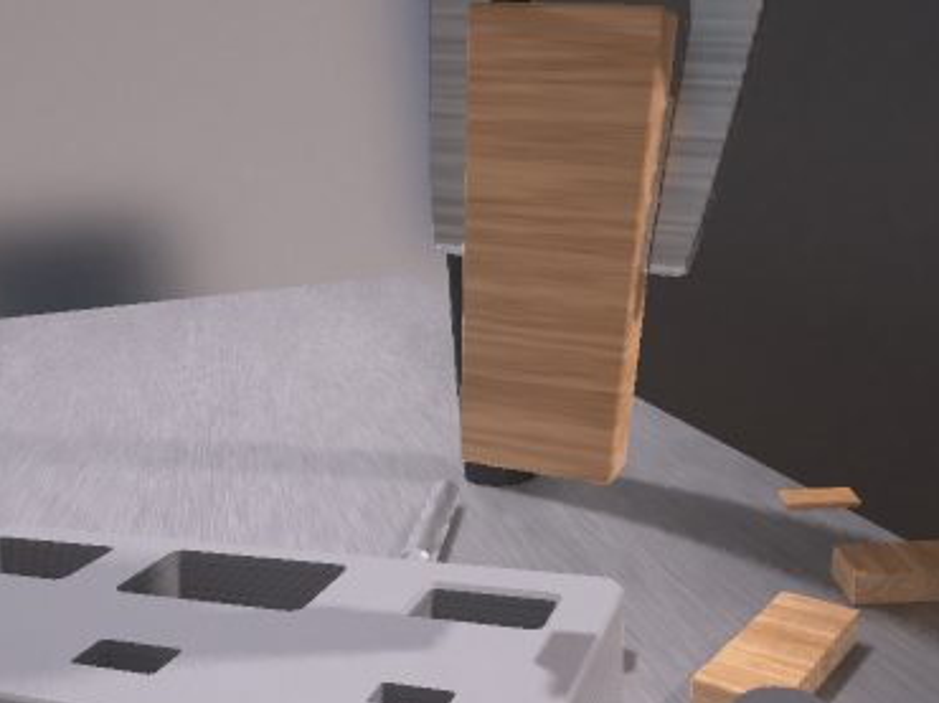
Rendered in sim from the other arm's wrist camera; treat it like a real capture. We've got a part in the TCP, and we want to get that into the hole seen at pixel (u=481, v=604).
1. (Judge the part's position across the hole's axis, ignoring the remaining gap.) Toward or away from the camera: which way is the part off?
Toward the camera
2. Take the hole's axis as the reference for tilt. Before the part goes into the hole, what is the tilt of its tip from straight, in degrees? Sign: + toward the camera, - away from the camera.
-2°
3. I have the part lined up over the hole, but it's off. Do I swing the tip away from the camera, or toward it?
Toward the camera.
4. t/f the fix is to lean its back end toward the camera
false
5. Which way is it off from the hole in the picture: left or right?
Right
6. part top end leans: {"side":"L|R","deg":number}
{"side":"R","deg":6}
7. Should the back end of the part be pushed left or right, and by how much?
Left, 6°
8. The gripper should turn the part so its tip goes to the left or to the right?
So the tip goes to the right.
